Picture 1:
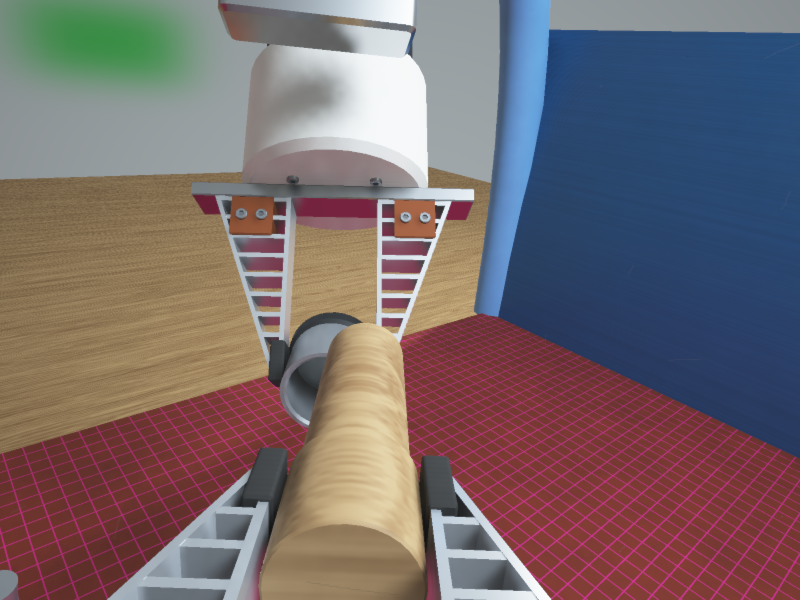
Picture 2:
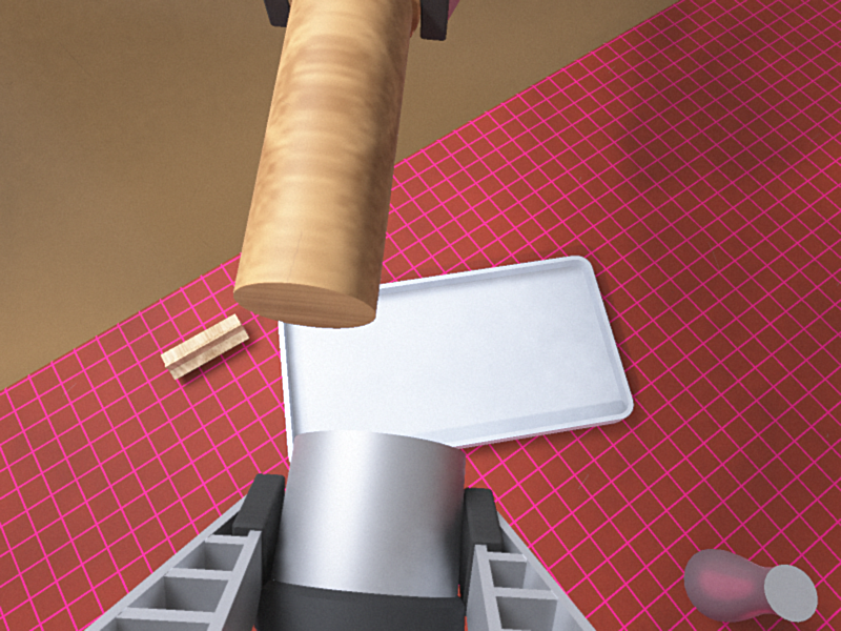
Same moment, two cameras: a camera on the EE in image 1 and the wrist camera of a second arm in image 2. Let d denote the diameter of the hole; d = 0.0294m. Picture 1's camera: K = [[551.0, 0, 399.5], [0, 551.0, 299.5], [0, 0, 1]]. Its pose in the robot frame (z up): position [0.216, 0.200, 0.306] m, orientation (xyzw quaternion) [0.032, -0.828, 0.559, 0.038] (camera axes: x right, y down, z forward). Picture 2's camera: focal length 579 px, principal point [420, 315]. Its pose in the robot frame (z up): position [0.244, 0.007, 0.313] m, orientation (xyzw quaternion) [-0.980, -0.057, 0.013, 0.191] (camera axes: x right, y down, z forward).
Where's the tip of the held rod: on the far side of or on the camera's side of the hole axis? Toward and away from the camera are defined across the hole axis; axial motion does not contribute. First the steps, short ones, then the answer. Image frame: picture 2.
Picture 2: tip at [306, 308], hole at [380, 449]
Picture 1: tip at [365, 358], hole at [326, 393]
Let g be the gap along the axis, d the offset away from picture 2's camera, and s the offset to the right in picture 2
s ≈ -17.2 mm
In picture 2 it looks 22.1 mm out along the axis: 0.99 g - 0.16 d - 0.01 s = 22.1
In picture 1 it looks -13.2 mm out along the axis: 0.54 g + 0.81 d + 0.23 s = -13.2
Solving: g = 18.3 mm, d = -23.6 mm
=> camera's side
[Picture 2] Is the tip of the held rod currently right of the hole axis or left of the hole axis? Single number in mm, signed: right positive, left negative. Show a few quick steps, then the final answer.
Tip at [306, 308], hole at [380, 449]
Gap along the axis ≈ 18.3 mm
Pushed straight in, it lands at [287, 413]
Its miss has a component of 96.4 px left
Scale that way ≈ 5.6 px/mm
Offset = 96.4 / 5.6 = 17.2 mm
=> -17.2
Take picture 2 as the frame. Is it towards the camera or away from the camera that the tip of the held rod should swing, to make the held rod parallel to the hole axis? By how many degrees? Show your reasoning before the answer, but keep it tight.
Tip at [306, 308]
50 mm back along its center line: [344, 68]
If it were straight, that would be at [346, 84]
The difference has a component of 16.3 px towards the camera
At about 3.72 px/mm, that's 16.3 / 3.72 = 4.4 mm
Its rear end leans asin(4.4 / 50) = 5° that way, so its tip points away from the camera
=> towards, 5°
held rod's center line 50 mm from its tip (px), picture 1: [357, 443]
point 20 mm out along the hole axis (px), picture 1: [319, 426]
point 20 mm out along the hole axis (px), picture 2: [391, 354]
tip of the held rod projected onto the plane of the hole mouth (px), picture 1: [367, 333]
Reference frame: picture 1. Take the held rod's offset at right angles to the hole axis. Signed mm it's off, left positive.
-11.5 mm
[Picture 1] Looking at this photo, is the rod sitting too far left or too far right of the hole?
It's sitting too far right.
